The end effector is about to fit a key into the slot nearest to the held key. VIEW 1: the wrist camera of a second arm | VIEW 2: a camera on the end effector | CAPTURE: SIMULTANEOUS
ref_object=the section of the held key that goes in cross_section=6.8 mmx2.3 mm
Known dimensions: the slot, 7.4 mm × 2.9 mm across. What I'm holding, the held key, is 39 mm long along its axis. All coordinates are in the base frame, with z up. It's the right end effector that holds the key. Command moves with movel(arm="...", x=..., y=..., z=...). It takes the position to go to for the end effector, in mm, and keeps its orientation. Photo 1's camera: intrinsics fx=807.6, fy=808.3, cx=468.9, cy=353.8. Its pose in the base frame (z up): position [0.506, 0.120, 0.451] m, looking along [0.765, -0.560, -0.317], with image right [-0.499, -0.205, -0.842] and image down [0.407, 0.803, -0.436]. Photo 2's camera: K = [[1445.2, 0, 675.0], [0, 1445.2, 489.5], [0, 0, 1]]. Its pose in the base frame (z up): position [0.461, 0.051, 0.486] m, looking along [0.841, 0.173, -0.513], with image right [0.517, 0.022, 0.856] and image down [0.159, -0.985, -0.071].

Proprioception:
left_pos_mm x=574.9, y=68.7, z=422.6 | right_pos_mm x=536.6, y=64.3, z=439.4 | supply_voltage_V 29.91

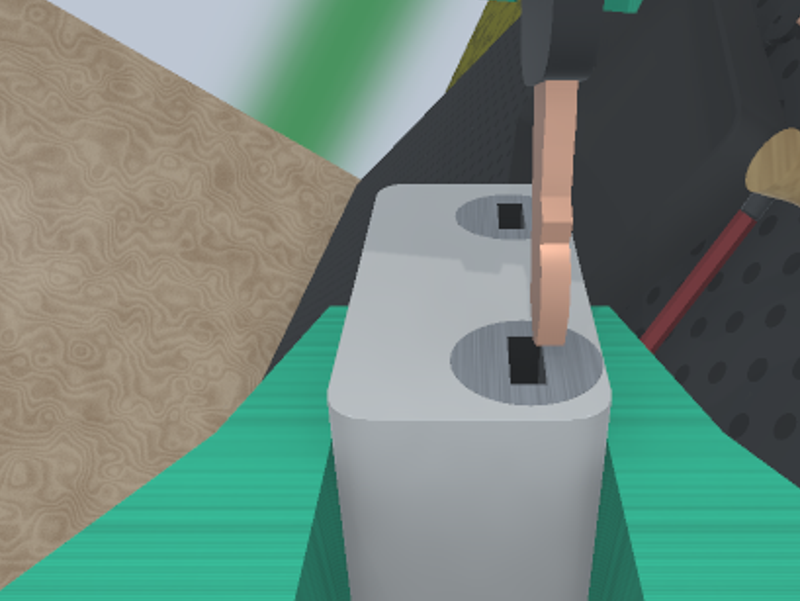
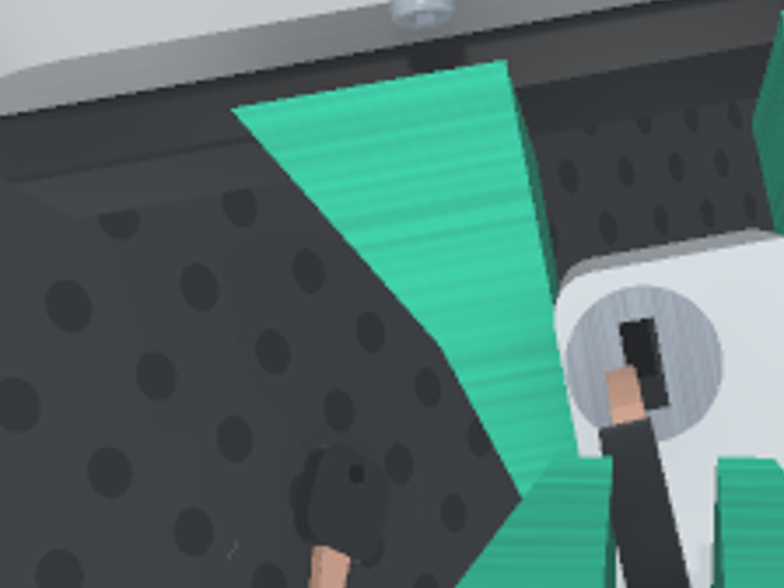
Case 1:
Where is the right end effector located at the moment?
x=536.6, y=64.3, z=439.4
